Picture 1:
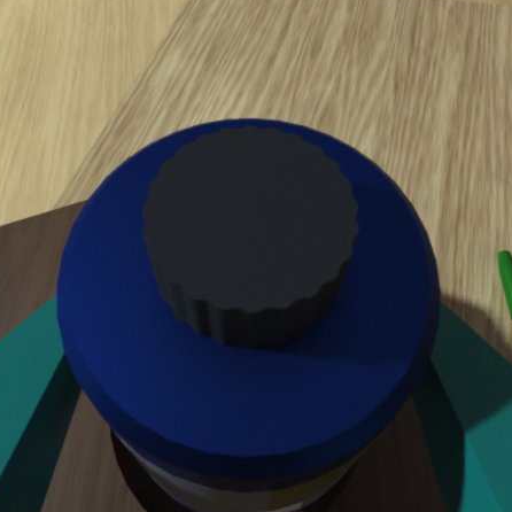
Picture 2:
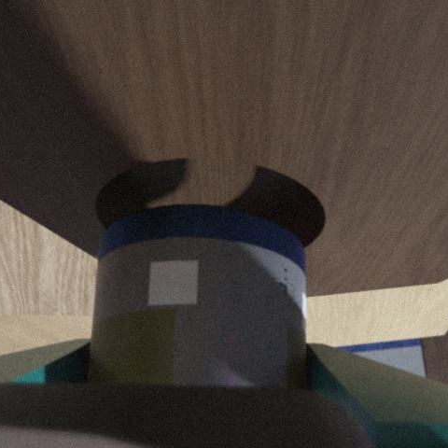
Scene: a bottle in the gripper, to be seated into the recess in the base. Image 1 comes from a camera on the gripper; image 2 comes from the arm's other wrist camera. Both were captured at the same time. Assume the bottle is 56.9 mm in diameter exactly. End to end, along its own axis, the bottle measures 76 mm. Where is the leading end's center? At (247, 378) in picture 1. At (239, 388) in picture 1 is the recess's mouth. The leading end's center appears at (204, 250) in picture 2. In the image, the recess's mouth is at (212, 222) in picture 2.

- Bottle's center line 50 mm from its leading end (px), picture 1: (249, 289)
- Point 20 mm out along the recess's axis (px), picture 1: (238, 362)
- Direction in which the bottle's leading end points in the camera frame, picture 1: [-0.02, 0.66, 0.75]
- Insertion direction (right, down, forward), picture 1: [-0.02, 0.66, 0.75]
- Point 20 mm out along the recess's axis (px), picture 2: (210, 289)
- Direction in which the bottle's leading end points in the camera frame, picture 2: [0.01, -0.97, 0.22]
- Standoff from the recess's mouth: 8.5 mm
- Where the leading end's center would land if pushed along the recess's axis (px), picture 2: (205, 222)
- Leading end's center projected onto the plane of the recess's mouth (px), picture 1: (247, 388)

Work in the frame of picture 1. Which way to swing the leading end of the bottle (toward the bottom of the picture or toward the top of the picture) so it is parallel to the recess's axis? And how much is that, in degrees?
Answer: 0°

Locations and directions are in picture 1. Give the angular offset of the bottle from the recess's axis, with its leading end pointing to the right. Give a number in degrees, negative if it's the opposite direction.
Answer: 0
